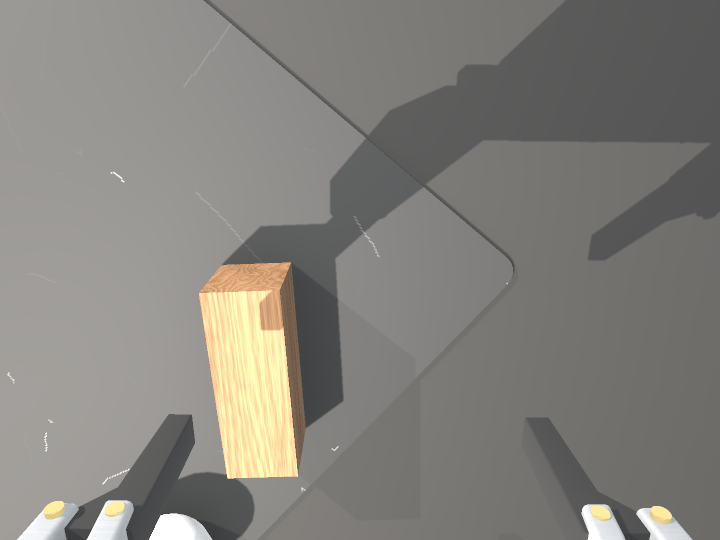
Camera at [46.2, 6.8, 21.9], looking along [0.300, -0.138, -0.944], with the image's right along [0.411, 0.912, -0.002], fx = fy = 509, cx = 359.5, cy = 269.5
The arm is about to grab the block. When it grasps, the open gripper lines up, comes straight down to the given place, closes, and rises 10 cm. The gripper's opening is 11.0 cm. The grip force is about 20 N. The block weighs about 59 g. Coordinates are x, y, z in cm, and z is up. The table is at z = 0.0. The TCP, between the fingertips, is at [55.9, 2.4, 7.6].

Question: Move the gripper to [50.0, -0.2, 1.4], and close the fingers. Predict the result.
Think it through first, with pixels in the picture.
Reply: Open fingertips: [116, 250] and [376, 252]
Their height above the table: 1.4 cm
Way in: clear.
Between the pads: nothing. They close 0.4 cm to the side of it.
Answer: The fingers miss it, and close on air.
